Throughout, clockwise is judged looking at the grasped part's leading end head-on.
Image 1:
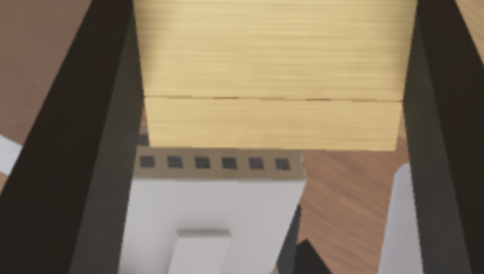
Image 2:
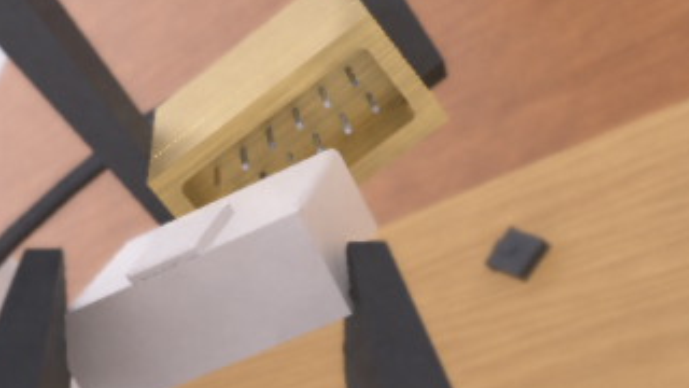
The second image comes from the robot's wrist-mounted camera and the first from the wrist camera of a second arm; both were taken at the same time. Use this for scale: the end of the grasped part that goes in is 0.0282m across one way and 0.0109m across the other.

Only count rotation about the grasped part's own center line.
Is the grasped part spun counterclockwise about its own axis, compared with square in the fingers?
no

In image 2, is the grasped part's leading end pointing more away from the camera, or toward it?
away

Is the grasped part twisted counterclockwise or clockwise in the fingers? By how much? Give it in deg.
27.5 deg clockwise
